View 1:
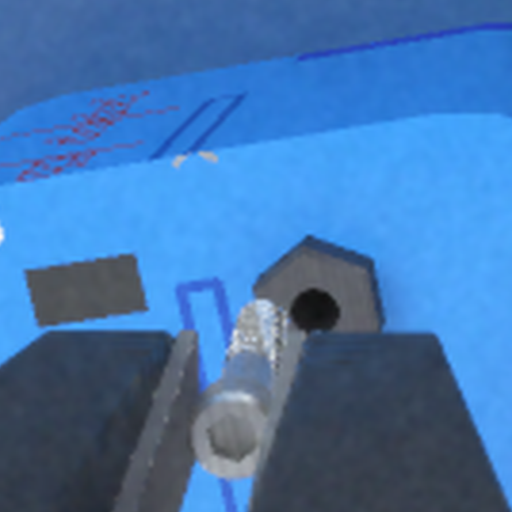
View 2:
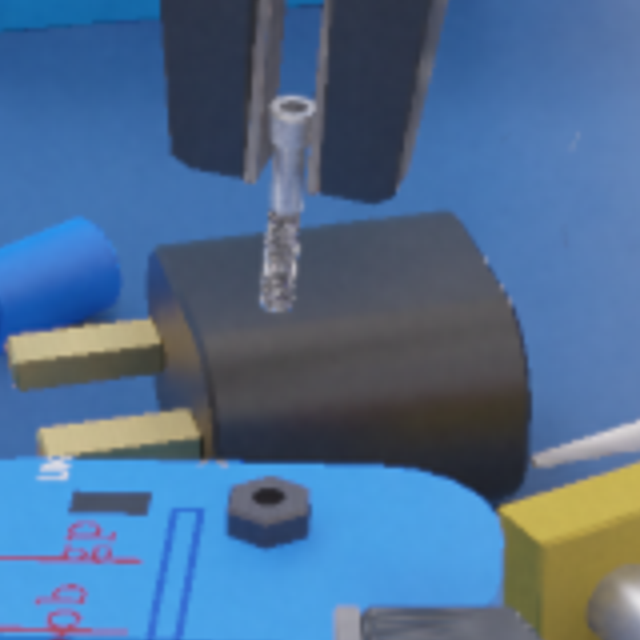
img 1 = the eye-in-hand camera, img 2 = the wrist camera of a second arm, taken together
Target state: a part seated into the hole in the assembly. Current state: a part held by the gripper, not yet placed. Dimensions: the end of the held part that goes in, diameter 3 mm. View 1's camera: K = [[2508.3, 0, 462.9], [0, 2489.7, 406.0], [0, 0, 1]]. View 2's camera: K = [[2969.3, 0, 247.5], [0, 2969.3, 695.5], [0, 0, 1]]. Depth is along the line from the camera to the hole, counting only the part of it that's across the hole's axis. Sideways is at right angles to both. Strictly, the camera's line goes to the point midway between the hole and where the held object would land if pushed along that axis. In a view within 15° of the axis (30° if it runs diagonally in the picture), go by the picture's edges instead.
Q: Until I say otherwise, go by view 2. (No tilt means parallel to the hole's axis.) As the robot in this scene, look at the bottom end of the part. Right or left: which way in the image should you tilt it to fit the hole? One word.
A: right
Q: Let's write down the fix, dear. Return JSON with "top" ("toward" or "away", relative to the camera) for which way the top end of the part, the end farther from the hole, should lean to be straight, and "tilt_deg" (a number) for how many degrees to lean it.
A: {"top": "away", "tilt_deg": 2}
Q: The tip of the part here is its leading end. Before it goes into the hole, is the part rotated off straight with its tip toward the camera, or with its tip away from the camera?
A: It's rotated with its tip away from the camera.
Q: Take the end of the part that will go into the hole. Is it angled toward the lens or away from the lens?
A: Away from the lens
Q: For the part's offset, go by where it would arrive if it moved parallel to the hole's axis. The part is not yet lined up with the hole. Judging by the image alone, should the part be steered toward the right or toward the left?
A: Toward the left
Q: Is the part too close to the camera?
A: No.
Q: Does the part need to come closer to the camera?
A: Yes.
